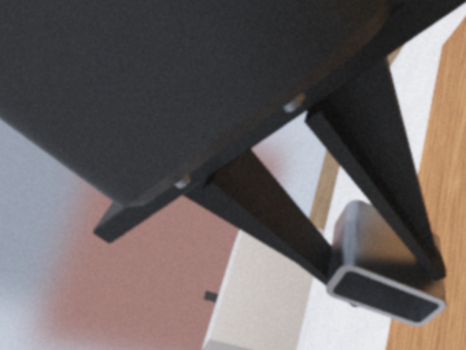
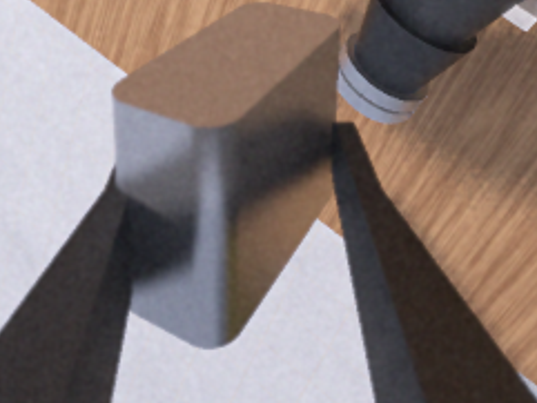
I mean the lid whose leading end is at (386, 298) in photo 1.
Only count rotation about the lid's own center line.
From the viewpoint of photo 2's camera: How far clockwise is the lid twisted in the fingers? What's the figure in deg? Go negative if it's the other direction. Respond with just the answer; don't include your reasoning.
30.0
